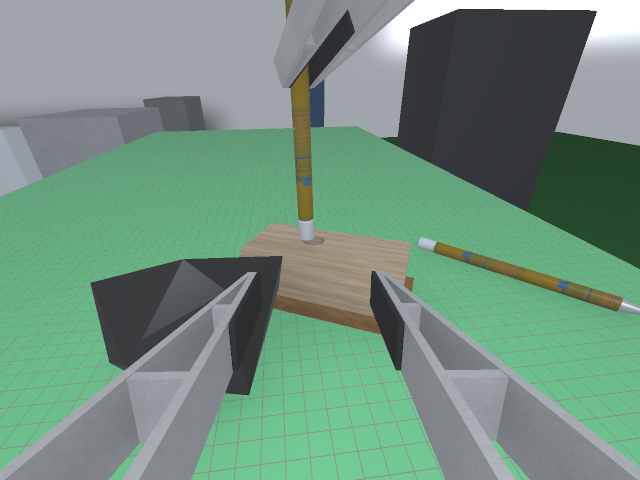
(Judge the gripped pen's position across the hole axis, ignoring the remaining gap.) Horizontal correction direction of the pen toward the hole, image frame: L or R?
R

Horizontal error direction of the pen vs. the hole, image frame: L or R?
L

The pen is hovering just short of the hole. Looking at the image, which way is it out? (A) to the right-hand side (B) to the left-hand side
B
